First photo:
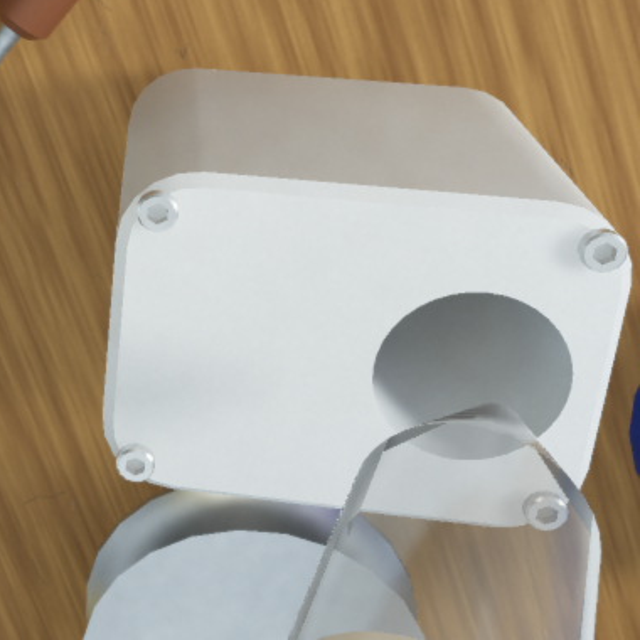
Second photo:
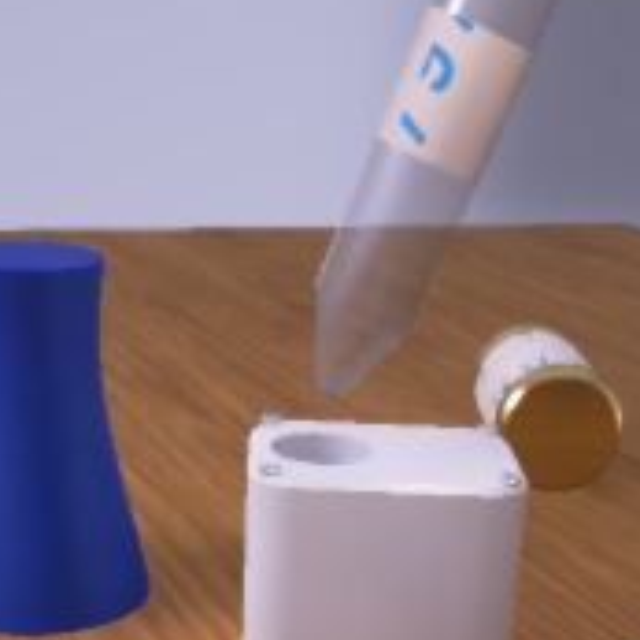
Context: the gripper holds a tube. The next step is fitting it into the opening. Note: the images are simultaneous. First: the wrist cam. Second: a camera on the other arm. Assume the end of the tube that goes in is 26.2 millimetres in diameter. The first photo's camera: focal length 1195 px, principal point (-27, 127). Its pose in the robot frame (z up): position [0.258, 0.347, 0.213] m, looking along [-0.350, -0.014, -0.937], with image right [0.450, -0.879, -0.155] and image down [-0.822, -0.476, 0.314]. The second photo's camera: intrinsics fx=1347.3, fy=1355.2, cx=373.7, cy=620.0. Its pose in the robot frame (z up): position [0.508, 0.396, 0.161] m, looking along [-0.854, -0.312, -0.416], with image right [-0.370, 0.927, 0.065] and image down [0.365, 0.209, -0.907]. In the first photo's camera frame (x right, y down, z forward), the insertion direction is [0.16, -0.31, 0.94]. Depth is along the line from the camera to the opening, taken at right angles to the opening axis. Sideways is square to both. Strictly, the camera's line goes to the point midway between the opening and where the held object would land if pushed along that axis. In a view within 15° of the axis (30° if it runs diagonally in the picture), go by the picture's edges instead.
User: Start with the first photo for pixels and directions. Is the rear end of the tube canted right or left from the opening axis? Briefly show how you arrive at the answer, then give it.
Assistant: Tip at (495, 426)
30 mm back along its center line: (461, 561)
If it were straight, that would be at (567, 581)
The difference has a component of 88.9 px left
At about 9.75 px/mm, that's 88.9 / 9.75 = 9.1 mm
Its rear end leans asin(9.1 / 30) = 18° that way, so its tip points right
=> Left
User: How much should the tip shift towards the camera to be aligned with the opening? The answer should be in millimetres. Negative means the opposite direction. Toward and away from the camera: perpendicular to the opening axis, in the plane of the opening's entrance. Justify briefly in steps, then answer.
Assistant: The first photo: tip at (495, 426), opening at (471, 378)
The second photo: tip at (327, 393), opening at (322, 448)
Let g be the gap along the axis, d the offset away from the first photo's camera, and s the offset to the right in the first photo
s ≈ 0.2 mm
In the first photo it looks 6.5 mm out along the axis: 0.53 g + 0.85 d = 6.5
In the second photo it looks 13.7 mm out along the axis: 0.95 g + 0.25 d - 0.16 s = 13.7
Solving: g = 14.9 mm, d = -1.6 mm
=> -1.6
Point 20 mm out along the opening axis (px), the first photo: (508, 459)
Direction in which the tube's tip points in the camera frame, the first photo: [0.48, -0.28, 0.83]
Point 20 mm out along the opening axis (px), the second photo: (326, 371)
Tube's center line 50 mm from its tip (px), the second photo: (409, 201)
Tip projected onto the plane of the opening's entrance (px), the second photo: (324, 449)
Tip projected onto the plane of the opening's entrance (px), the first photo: (468, 368)
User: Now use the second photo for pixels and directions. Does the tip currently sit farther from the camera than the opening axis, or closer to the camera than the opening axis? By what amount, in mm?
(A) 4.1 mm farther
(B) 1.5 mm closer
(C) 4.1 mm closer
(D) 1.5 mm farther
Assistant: B
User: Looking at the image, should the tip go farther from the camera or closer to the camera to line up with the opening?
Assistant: Farther
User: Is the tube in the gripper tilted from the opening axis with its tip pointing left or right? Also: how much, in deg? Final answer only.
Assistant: Left, 20 degrees
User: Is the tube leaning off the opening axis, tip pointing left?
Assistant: Yes
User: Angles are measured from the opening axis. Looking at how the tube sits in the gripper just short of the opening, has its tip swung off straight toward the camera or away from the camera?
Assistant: Its tip has swung 2° toward the camera.
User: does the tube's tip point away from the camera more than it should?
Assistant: no
